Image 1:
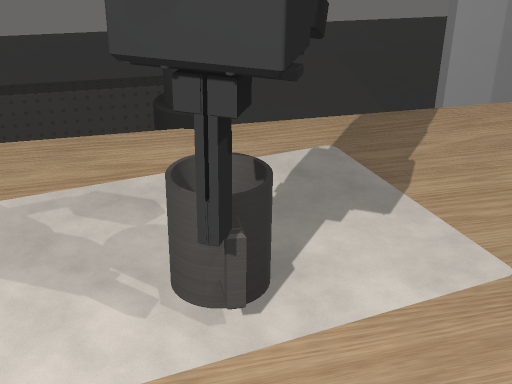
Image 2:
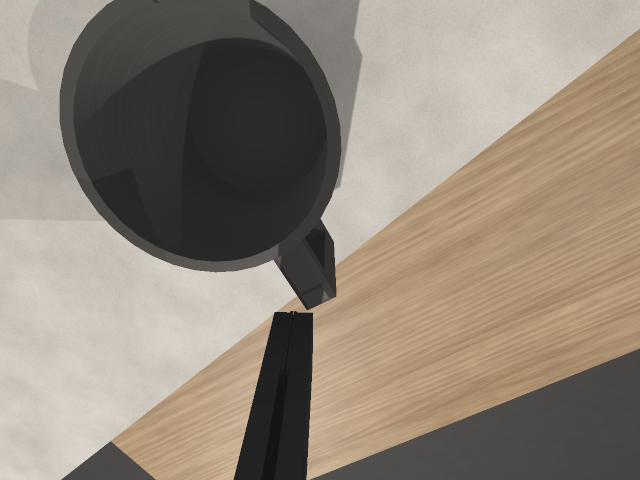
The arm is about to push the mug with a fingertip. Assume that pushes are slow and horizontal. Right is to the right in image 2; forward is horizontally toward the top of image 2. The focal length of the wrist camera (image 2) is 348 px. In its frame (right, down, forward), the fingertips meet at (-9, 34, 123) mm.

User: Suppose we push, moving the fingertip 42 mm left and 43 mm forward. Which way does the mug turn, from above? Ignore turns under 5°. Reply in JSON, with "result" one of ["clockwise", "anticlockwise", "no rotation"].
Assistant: {"result": "clockwise"}

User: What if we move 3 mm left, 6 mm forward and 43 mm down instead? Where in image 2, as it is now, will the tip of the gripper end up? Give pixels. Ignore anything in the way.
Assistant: (294, 267)

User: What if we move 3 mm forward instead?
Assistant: (294, 330)

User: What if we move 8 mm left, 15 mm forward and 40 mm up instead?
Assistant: (240, 395)

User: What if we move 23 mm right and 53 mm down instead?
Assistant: (350, 269)

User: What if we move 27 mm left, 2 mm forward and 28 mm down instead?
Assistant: (235, 290)
